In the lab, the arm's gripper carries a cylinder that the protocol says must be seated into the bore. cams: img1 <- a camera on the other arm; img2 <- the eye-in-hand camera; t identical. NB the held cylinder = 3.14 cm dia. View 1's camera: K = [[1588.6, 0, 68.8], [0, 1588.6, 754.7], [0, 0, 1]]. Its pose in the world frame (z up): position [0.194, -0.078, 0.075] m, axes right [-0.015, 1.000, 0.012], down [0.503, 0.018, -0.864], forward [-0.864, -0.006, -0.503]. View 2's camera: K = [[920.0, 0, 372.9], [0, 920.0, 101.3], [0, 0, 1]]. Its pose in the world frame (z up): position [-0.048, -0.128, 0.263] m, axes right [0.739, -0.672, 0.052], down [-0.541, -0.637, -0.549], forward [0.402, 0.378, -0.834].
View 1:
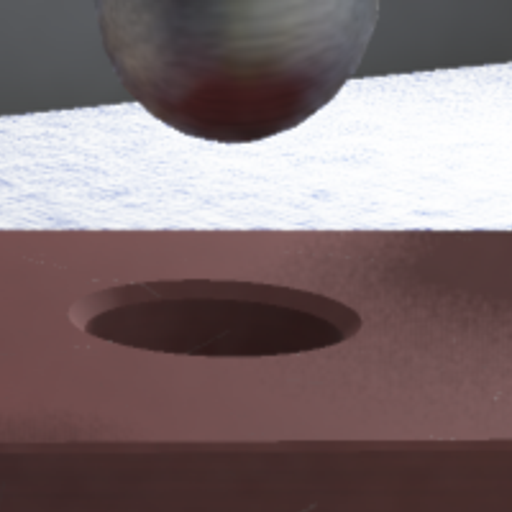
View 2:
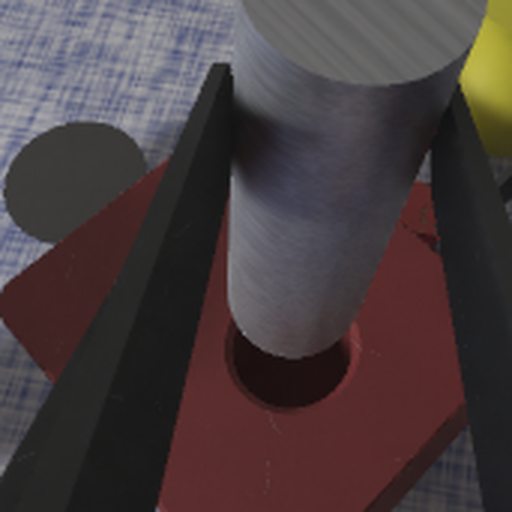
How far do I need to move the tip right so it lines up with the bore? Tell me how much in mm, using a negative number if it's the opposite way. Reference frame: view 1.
-1.9
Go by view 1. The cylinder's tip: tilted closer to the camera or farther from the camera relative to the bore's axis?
farther
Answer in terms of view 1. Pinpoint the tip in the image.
[241, 138]
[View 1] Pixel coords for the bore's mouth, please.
[214, 315]
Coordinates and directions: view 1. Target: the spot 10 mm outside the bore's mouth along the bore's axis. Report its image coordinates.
[219, 231]
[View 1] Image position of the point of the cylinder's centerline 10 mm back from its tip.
[238, 44]
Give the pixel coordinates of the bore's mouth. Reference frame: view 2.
[292, 345]
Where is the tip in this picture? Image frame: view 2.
[291, 307]
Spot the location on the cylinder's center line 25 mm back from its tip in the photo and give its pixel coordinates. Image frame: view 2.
[298, 273]
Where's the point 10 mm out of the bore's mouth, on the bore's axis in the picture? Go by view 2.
[291, 332]
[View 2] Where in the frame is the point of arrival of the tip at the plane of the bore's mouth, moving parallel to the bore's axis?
[292, 336]
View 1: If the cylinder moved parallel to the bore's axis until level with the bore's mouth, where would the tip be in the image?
[229, 318]
